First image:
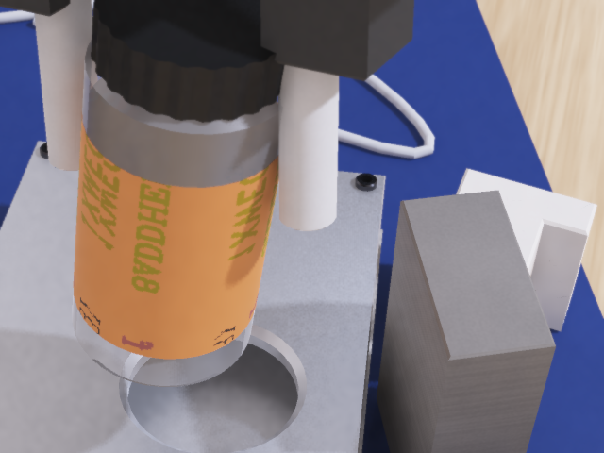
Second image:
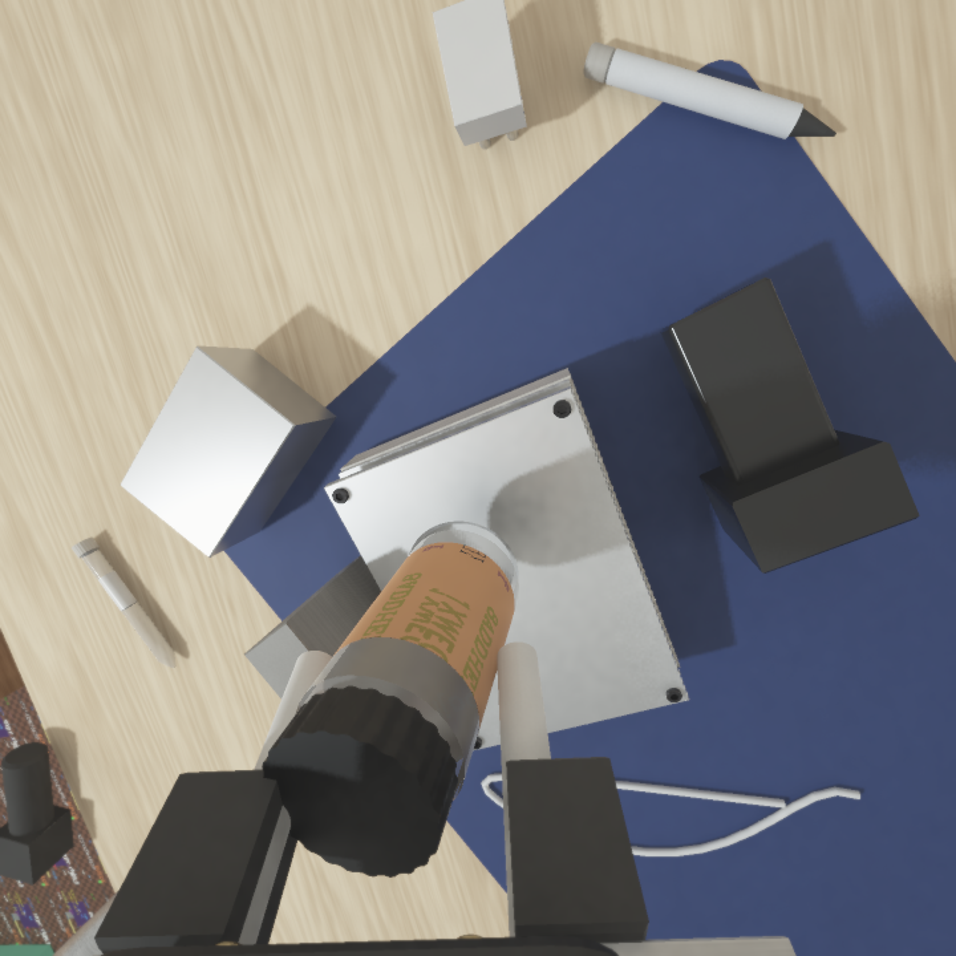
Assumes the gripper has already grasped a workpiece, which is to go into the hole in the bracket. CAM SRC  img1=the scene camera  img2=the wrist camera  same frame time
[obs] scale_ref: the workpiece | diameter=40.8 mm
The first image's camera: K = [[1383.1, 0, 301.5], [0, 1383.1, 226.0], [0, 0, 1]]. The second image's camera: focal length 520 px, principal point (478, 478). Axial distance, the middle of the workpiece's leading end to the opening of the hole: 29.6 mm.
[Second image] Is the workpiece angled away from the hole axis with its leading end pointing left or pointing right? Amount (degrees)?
Right, 6 degrees

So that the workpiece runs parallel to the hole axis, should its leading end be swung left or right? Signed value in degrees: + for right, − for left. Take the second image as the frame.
-6

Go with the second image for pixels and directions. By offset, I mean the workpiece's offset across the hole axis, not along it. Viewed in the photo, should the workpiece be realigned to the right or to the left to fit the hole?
Left

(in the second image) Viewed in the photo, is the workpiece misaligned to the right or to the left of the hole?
Right

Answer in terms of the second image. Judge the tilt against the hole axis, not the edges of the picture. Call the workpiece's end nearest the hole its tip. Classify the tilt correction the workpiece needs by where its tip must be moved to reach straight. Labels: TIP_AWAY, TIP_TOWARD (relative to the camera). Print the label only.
TIP_AWAY

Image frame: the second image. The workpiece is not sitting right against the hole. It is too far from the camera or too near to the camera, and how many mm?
Too near to the camera, by 15 mm.

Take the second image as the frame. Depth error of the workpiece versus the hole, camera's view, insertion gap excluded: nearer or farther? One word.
nearer
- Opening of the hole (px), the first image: (213, 382)
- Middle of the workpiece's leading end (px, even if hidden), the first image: (161, 323)
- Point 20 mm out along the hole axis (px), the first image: (213, 324)
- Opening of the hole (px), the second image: (462, 572)
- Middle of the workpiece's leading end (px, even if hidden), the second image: (462, 579)
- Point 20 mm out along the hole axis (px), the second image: (454, 599)
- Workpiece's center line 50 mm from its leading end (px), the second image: (413, 677)
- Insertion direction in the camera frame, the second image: [0.12, -0.34, 0.93]
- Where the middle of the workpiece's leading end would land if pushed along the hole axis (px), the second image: (473, 541)
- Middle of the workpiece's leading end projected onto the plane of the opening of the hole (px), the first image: (164, 412)

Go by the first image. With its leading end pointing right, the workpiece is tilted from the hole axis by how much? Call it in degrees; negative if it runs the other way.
-6

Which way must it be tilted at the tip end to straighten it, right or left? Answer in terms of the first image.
right
